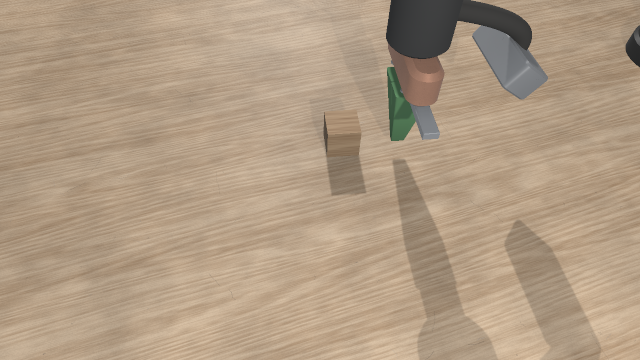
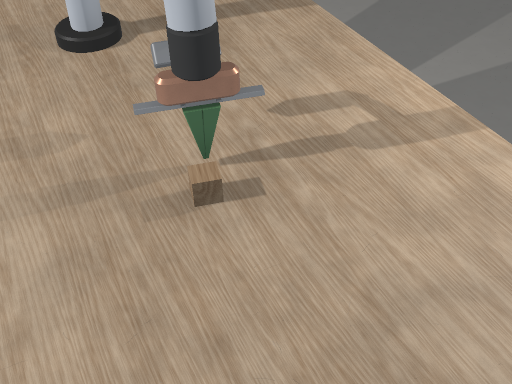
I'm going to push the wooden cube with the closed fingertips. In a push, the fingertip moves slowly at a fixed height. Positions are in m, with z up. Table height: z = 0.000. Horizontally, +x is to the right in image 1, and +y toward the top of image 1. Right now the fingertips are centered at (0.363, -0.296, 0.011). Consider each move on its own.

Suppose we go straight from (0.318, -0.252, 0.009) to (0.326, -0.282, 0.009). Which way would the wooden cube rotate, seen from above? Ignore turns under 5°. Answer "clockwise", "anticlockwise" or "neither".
clockwise

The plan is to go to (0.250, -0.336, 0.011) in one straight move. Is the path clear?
No.

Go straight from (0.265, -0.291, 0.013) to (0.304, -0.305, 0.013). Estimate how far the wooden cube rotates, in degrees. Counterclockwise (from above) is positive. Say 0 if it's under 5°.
21

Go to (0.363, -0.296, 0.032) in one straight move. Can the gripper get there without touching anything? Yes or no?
Yes

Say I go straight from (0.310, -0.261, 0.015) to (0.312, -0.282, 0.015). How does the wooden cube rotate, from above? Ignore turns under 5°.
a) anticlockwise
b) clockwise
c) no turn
c

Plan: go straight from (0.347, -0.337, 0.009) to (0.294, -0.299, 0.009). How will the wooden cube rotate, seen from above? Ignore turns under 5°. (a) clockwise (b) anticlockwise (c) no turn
a

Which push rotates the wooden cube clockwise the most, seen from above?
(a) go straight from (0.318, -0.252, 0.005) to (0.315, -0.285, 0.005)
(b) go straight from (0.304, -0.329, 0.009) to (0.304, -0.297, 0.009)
(b)

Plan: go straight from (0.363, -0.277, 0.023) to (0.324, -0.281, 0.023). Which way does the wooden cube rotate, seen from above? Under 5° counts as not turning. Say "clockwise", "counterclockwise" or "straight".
counterclockwise

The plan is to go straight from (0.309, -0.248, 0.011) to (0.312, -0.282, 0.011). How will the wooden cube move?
It slides along with almost no turn.

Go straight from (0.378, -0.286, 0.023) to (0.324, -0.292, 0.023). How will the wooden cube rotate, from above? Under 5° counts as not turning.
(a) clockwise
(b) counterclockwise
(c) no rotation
c

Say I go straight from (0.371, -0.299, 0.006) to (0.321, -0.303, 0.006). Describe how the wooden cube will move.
It slides, and turns clockwise by about 20° (seen from above).

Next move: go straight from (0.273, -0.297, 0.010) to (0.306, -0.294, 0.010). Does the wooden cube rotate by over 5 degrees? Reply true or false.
false

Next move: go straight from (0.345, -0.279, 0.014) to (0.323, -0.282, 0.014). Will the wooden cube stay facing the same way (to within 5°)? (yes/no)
no

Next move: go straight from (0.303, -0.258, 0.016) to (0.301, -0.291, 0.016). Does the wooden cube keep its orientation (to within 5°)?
No.

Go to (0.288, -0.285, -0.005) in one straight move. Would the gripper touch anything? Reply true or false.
true

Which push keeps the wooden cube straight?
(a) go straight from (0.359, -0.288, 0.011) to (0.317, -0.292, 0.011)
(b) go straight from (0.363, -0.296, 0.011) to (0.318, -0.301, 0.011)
(a)
